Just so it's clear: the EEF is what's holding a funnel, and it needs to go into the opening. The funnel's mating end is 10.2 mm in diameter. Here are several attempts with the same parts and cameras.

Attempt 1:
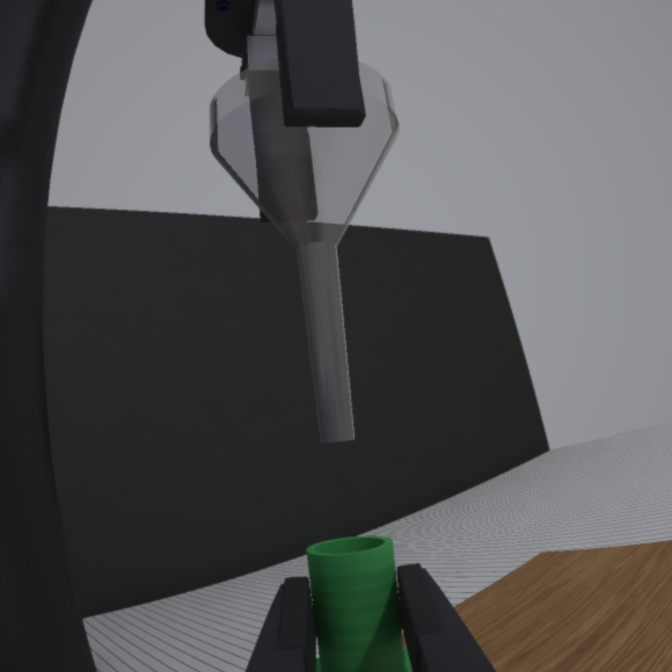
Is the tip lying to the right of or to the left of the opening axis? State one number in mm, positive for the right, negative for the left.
0
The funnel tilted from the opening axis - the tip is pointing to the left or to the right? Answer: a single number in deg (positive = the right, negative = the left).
0
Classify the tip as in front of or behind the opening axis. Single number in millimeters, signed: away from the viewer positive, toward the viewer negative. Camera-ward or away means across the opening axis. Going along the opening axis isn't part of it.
0
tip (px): [337, 441]

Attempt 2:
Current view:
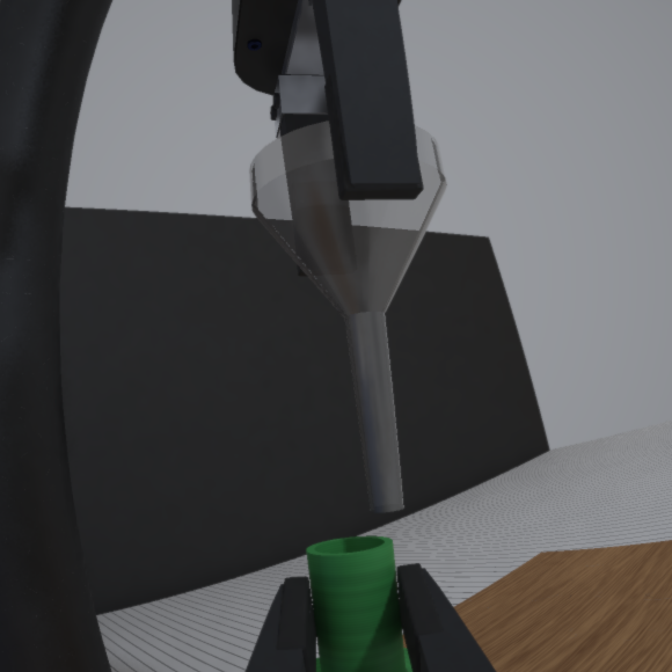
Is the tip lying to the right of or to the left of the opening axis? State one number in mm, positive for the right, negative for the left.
+10
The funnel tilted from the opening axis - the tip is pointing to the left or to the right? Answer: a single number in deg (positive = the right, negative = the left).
0
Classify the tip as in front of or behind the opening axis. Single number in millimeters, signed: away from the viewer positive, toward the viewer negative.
+3
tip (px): [387, 509]

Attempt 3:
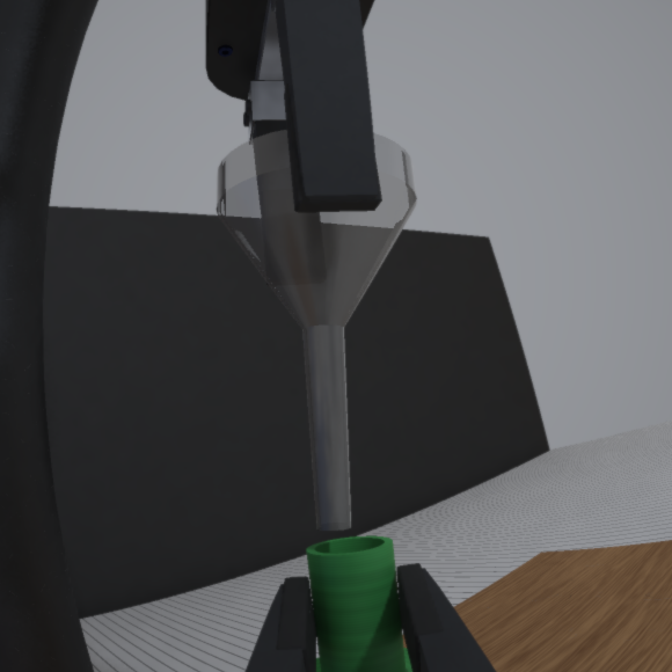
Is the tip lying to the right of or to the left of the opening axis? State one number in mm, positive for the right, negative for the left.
-3
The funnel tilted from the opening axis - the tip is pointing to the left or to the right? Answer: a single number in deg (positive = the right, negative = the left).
-3
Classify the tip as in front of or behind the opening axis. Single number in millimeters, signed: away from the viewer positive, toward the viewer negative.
-1
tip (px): [334, 527]

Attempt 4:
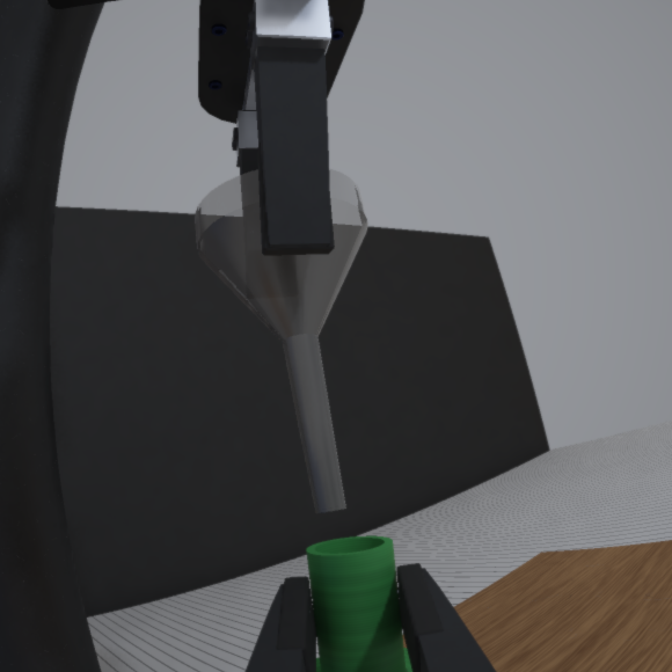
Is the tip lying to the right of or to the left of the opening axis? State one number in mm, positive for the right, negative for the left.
-4
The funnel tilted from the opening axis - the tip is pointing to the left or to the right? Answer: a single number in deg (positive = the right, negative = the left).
+4
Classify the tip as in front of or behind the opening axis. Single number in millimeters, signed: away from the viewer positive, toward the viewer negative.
+16
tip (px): [331, 510]

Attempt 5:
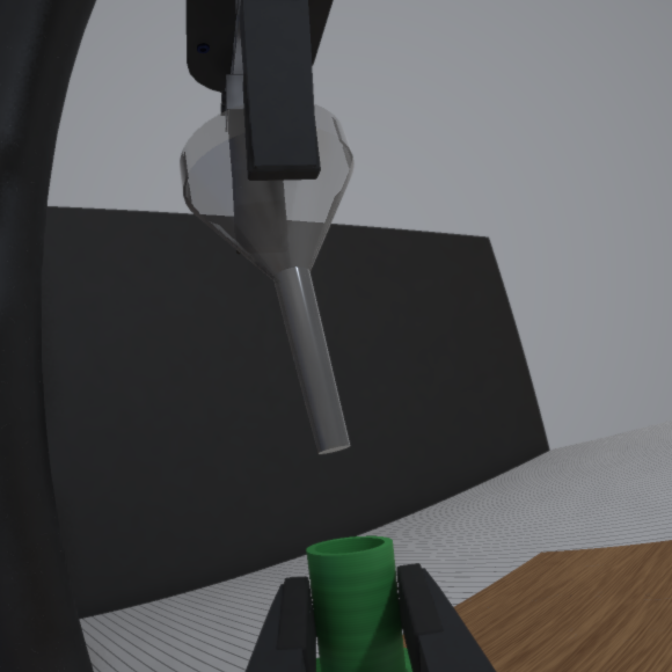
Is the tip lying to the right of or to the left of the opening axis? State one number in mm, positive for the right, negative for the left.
-1
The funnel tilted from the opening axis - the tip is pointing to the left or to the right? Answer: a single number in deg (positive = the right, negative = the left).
+8
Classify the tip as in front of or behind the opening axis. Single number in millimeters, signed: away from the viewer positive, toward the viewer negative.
+5
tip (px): [334, 449]

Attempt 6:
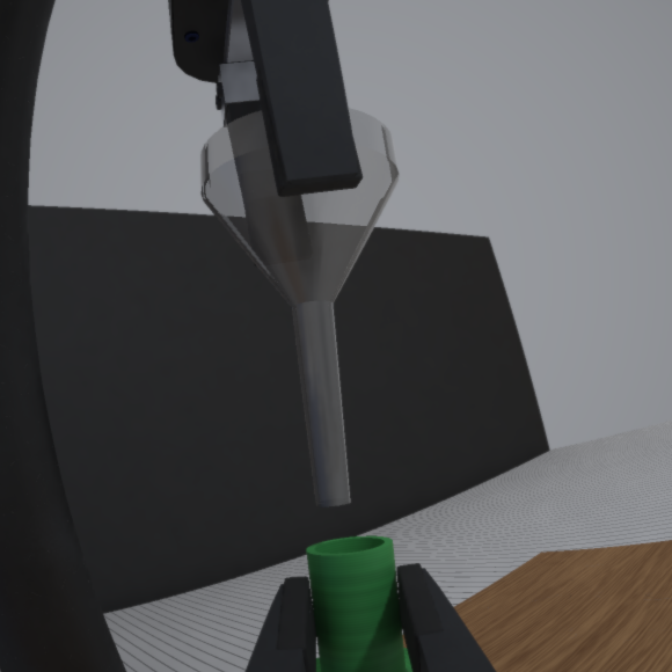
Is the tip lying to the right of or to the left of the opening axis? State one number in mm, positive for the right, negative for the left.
-3
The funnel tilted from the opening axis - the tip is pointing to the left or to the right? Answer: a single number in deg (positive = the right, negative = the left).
0
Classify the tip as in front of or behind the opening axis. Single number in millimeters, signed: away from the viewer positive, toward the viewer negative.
-1
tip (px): [333, 503]

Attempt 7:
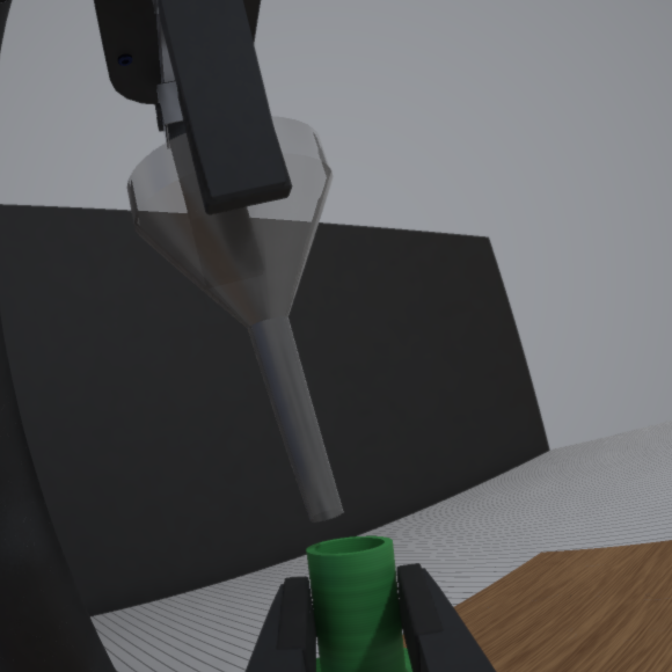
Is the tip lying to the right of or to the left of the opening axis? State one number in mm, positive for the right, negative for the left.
-5
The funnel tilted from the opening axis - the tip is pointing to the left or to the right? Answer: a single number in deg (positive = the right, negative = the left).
+11
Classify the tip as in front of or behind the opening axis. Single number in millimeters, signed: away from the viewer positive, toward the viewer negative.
-2
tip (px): [326, 516]

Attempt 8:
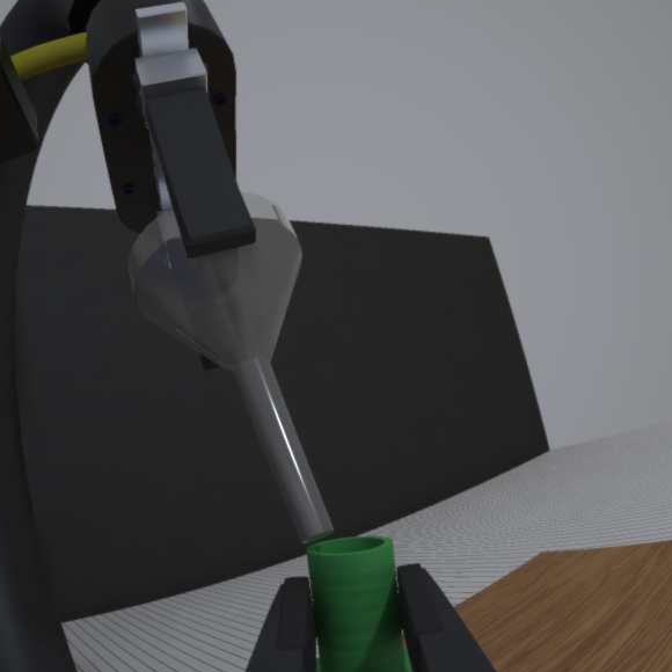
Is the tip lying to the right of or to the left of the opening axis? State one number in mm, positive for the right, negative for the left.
-7
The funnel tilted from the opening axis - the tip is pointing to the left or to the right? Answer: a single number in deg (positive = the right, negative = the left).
+16
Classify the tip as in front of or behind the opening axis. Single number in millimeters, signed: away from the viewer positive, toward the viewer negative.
-2
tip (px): [318, 536]
